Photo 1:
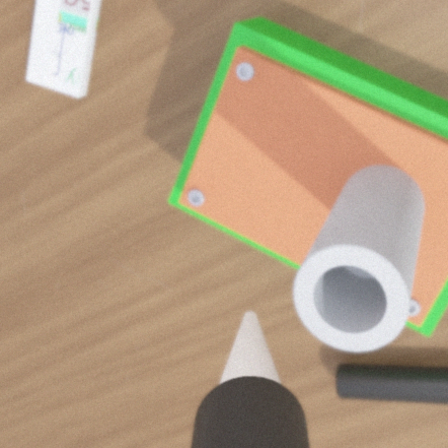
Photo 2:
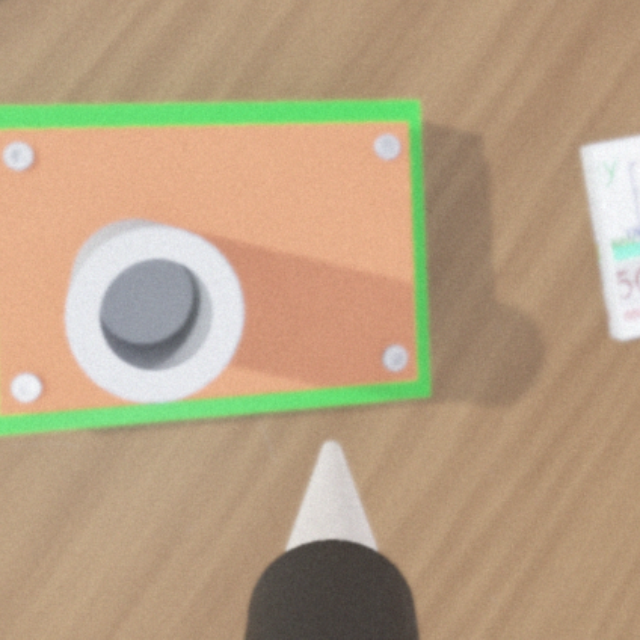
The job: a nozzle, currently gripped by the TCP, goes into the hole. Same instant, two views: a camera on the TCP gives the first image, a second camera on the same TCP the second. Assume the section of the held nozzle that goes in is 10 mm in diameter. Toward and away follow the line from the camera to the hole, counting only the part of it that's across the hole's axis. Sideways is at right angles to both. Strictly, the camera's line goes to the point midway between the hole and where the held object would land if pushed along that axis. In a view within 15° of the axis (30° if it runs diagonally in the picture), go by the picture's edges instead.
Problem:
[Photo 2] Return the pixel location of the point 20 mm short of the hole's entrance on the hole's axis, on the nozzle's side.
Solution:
[168, 332]

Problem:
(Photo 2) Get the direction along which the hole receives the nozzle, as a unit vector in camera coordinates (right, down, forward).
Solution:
[-0.24, 0.01, 0.97]

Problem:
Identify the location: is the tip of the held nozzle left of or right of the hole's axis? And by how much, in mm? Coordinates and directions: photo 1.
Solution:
left, 15.0 mm

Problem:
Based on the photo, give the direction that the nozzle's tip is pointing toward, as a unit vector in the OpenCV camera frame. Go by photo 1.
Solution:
[0.00, -0.18, 0.98]

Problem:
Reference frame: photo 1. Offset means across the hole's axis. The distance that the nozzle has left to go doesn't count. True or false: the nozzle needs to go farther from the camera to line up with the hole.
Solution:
True

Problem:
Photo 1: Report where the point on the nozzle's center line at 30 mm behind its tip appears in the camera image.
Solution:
[250, 430]

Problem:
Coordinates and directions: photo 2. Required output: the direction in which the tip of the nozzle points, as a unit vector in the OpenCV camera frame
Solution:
[0.00, -0.18, 0.98]

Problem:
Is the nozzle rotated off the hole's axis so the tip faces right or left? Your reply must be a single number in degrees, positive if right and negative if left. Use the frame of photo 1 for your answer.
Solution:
-14

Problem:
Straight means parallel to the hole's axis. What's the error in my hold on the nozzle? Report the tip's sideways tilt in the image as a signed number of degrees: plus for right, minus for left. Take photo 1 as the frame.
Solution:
-14°

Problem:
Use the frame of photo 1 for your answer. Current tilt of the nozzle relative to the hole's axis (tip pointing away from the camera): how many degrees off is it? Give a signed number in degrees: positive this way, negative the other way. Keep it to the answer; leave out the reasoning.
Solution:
10

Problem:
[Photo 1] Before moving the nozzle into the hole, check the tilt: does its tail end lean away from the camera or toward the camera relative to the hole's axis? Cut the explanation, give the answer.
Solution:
toward

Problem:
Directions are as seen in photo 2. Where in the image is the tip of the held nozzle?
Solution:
[331, 450]

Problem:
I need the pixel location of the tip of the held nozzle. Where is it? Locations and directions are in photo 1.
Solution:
[250, 317]

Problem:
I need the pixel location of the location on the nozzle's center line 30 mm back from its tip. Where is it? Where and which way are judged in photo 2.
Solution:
[331, 619]

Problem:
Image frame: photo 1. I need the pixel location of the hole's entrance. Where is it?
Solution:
[349, 299]

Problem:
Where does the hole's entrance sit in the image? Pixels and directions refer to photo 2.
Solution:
[156, 314]

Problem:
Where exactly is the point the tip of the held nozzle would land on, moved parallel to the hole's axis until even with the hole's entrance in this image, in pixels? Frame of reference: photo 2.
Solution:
[264, 382]

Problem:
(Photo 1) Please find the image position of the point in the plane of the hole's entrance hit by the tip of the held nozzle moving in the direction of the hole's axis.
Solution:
[305, 226]

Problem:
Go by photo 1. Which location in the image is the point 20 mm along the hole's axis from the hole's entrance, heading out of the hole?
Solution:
[332, 348]

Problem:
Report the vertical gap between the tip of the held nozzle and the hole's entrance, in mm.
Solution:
40.6 mm
